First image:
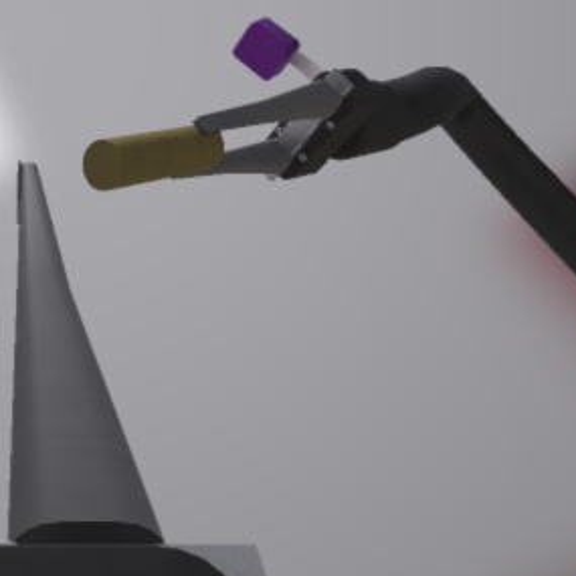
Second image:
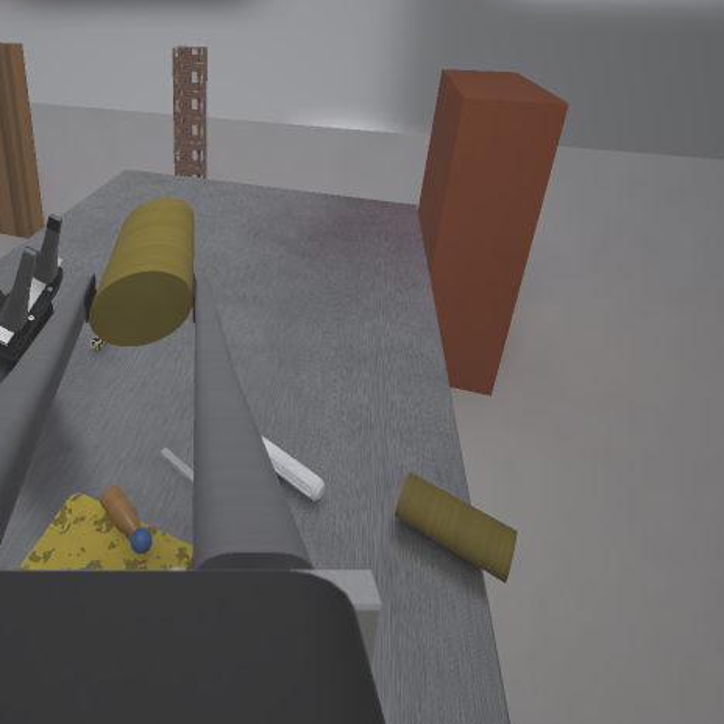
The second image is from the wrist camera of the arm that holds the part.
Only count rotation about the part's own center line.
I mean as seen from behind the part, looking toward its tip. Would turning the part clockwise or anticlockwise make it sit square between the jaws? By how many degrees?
26° clockwise
